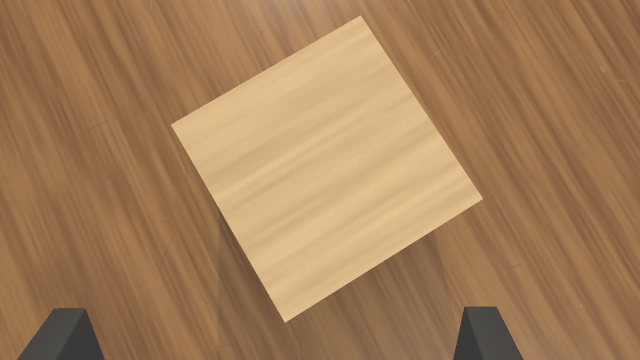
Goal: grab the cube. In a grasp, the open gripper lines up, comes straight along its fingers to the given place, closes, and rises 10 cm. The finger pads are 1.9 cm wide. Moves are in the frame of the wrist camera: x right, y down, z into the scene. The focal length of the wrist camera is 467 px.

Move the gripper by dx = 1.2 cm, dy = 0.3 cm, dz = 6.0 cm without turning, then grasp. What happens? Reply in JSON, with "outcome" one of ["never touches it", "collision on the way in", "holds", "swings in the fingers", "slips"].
{"outcome": "slips"}

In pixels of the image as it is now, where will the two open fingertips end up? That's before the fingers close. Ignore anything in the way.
(216, 289) and (442, 288)
